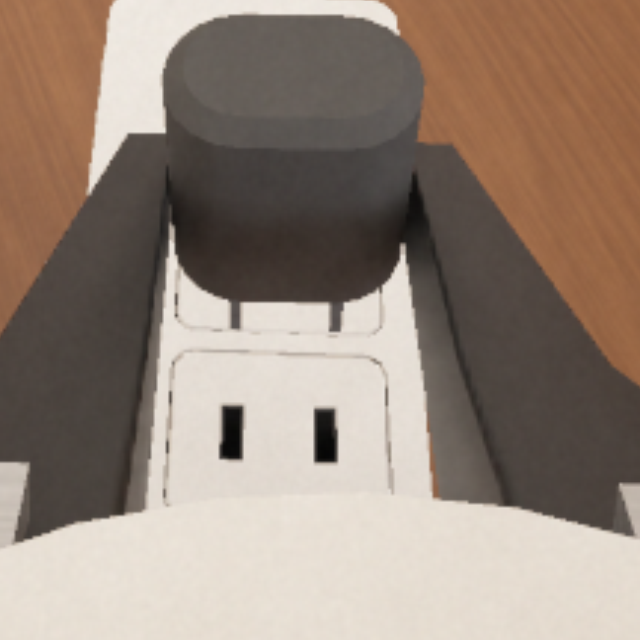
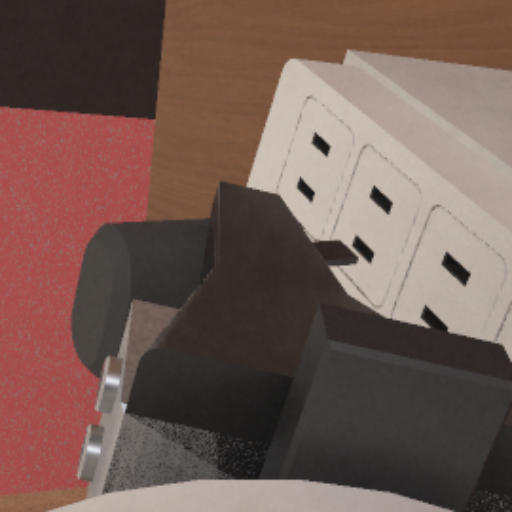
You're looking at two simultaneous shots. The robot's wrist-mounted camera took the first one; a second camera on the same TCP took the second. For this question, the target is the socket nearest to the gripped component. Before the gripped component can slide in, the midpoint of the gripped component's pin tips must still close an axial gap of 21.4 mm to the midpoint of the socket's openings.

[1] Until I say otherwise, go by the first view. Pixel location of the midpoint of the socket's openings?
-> [278, 433]
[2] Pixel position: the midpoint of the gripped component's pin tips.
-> [285, 309]
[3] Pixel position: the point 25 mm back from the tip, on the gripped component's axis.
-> [288, 207]
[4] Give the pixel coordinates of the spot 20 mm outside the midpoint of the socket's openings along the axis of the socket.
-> [286, 357]
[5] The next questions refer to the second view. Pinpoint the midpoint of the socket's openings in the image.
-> [444, 296]
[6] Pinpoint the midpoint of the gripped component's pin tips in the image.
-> [340, 279]
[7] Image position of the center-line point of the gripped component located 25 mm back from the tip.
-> [231, 289]
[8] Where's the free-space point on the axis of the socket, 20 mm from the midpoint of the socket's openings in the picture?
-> [363, 296]
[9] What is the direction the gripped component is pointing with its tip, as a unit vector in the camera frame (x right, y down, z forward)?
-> [0.87, 0.03, 0.49]
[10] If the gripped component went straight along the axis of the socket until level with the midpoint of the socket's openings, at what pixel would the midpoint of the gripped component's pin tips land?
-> [426, 279]
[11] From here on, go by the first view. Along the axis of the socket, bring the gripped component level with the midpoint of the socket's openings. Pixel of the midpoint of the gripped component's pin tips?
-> [276, 391]
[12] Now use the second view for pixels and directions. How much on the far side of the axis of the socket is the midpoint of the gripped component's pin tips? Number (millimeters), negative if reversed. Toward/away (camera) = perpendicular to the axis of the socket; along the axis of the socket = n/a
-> +5
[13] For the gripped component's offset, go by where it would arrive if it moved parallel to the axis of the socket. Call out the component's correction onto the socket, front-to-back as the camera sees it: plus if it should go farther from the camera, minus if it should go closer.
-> -5 mm
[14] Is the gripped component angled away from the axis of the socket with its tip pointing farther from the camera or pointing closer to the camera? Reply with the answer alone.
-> farther
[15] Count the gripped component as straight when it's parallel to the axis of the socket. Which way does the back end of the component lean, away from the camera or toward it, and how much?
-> Toward the camera, 2 degrees.
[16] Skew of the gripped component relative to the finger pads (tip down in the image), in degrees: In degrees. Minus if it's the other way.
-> -2
